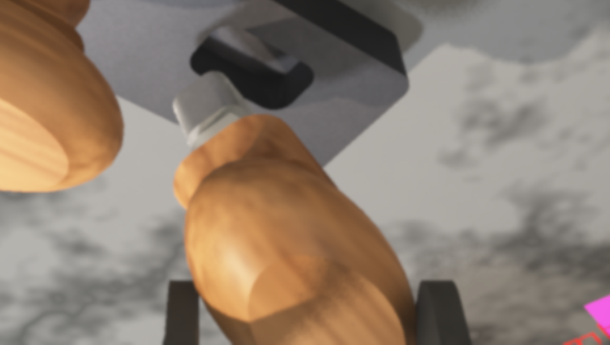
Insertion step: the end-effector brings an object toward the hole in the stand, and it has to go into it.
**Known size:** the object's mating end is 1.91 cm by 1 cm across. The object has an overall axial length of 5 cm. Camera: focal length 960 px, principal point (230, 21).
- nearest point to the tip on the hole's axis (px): (256, 113)
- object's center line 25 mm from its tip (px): (267, 208)
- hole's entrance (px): (252, 69)
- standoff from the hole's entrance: 10.8 mm
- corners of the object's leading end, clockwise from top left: (168, 100), (215, 65), (272, 134), (227, 167)
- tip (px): (221, 118)
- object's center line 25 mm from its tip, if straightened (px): (227, 238)
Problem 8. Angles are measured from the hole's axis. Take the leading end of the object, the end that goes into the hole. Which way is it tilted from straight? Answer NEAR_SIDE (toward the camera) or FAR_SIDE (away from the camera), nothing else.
FAR_SIDE
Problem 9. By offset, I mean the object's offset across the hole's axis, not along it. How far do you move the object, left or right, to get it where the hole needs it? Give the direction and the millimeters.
5.8 mm right
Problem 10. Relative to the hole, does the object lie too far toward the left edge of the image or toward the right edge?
It lies too far toward the left edge.
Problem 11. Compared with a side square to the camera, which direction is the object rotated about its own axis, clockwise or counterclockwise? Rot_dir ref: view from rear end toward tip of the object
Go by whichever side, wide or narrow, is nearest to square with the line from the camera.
counterclockwise
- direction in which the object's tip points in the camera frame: [-0.27, -0.44, 0.86]
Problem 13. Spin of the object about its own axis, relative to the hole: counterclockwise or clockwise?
clockwise
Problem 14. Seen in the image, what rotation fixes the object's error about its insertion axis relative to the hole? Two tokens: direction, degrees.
anticlockwise 22.5
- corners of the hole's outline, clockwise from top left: (223, 19), (323, 73), (278, 116), (180, 66)
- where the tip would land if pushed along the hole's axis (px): (219, 74)
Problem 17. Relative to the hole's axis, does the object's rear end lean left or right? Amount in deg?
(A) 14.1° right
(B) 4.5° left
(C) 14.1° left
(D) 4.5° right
A
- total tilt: 17.7°
